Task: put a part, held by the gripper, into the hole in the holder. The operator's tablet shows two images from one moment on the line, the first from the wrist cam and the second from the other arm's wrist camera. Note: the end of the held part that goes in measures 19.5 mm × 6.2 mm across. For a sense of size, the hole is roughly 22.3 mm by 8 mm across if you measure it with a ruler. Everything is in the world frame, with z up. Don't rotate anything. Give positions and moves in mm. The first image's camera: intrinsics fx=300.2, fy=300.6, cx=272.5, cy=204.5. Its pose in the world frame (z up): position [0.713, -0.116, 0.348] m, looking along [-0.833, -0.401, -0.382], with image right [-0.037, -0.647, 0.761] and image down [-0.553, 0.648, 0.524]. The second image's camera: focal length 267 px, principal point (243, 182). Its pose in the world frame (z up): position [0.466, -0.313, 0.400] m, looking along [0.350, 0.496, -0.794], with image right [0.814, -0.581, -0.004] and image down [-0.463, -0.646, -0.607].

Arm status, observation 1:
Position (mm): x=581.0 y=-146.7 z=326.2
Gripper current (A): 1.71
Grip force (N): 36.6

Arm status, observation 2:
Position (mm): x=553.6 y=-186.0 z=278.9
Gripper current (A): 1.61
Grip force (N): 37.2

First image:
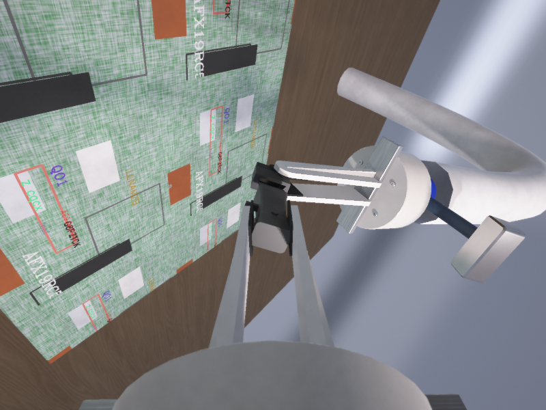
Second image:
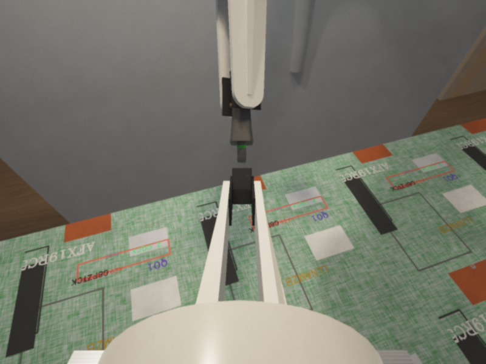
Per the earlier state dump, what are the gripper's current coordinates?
x=553.6 y=-186.0 z=278.9
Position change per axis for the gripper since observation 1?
x=-27.4 y=-39.3 z=-47.3
